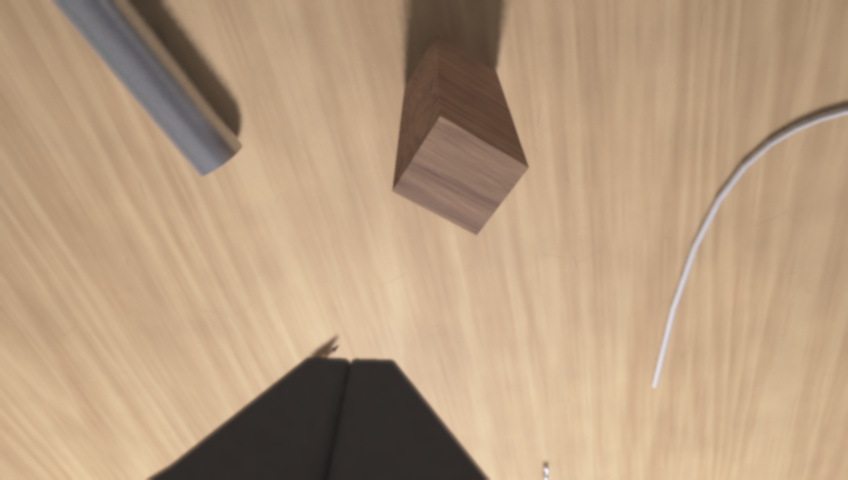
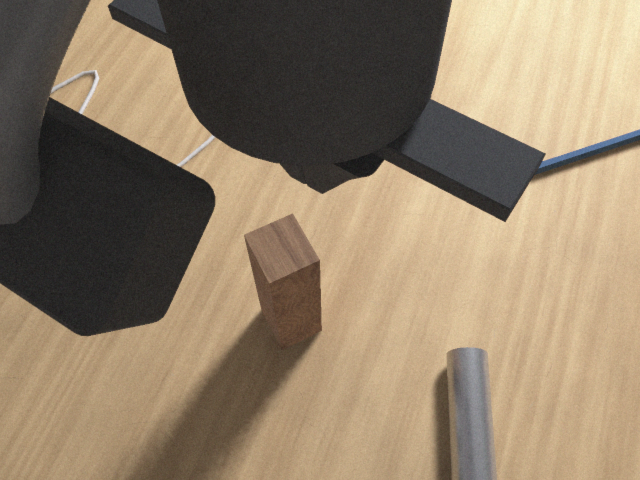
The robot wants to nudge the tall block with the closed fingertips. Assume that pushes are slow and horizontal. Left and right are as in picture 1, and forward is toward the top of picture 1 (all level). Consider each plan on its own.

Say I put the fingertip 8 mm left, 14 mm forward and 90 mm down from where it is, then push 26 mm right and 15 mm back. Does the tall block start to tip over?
Yes

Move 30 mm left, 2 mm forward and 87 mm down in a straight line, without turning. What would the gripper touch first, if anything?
Nothing
